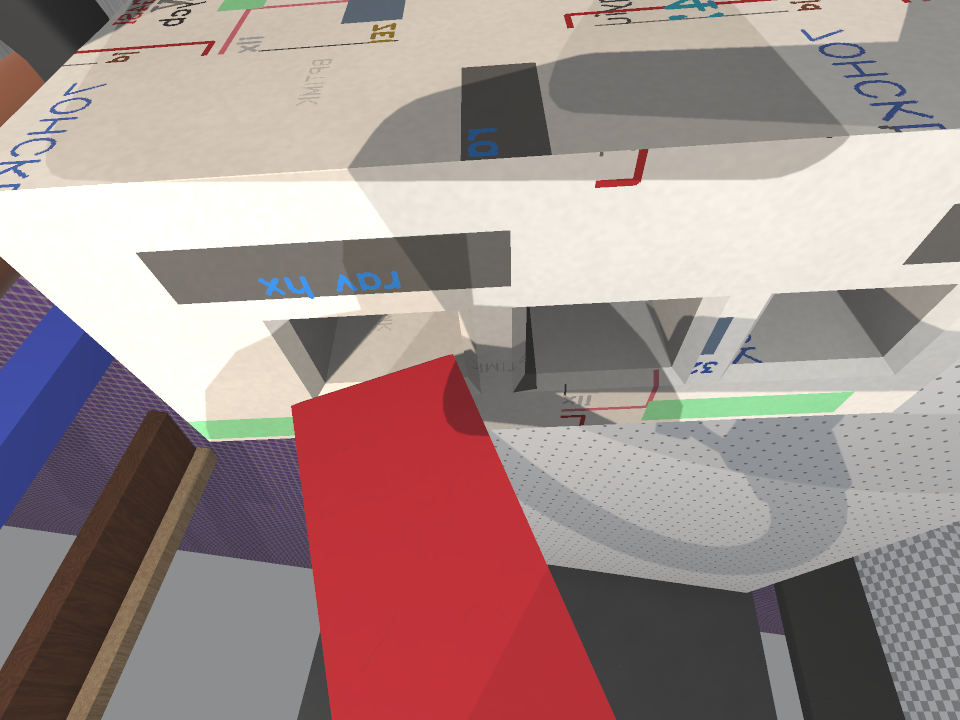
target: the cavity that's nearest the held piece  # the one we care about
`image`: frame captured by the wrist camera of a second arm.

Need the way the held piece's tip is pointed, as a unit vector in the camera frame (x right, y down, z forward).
[-0.34, -0.70, 0.63]

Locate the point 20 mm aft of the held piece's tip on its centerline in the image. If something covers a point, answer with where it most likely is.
(444, 610)

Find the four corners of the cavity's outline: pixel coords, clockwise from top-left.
(284, 330), (457, 320), (467, 387), (323, 394)

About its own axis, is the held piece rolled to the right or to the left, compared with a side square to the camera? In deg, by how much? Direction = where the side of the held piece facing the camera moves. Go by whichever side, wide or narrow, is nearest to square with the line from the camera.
Left, 3 degrees

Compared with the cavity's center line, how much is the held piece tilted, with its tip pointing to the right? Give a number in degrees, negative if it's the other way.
-17

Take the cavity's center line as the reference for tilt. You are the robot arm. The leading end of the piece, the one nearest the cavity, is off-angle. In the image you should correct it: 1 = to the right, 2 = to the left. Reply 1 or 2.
1

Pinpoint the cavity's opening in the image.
(383, 361)

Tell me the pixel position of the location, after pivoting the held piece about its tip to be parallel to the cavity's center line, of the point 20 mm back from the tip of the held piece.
(360, 634)

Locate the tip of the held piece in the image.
(385, 406)

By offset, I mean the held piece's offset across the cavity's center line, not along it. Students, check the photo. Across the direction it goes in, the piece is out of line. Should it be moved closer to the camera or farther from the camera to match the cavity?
Closer

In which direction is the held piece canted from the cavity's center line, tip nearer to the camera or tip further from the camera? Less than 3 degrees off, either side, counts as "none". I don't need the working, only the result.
Further

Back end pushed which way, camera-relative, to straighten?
Away from the camera.

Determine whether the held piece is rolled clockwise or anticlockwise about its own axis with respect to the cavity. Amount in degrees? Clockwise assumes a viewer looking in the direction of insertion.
0 degrees

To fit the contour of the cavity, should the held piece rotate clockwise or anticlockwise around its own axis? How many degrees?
0 degrees

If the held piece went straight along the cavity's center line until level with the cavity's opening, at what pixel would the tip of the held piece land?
(388, 372)

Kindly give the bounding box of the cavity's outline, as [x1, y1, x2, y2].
[284, 320, 467, 394]

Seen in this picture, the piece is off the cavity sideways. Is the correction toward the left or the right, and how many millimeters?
Toward the left, 0.6 mm

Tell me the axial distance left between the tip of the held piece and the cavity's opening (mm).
4.1 mm
